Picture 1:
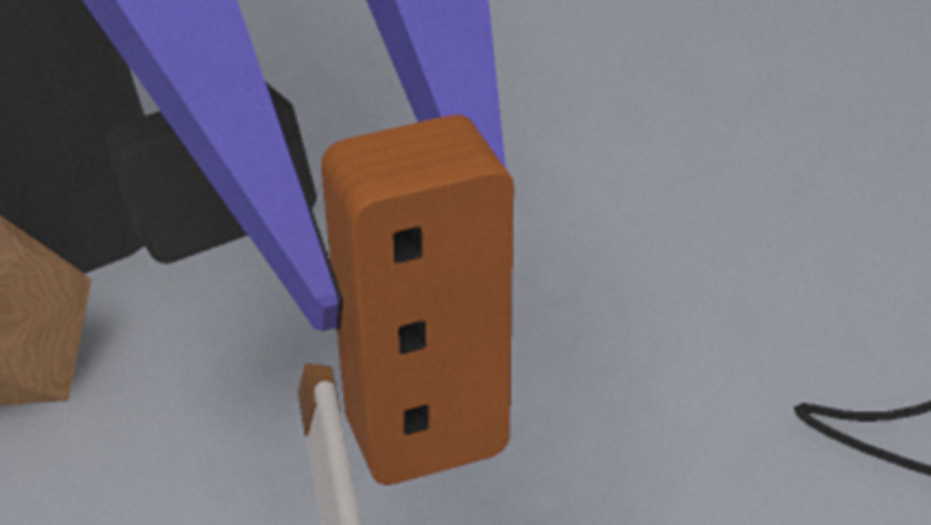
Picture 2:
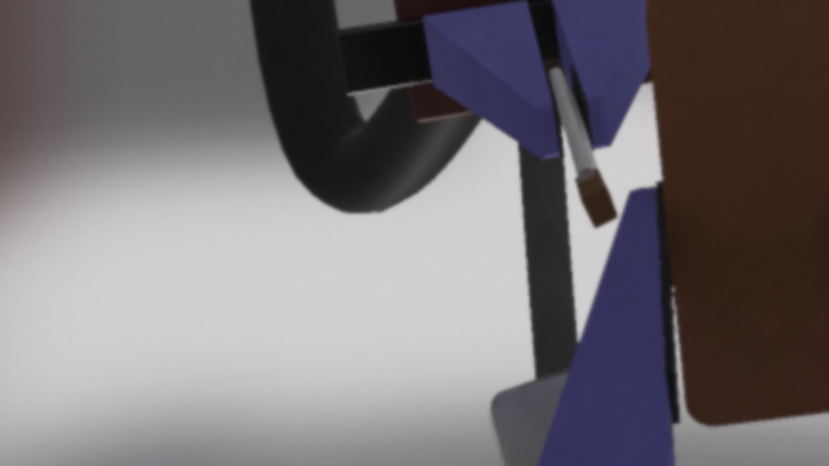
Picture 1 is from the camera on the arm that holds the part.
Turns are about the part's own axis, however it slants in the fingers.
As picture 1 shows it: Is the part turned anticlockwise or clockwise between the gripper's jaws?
clockwise

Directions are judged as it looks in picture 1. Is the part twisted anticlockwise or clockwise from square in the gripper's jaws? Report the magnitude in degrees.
clockwise, 17°
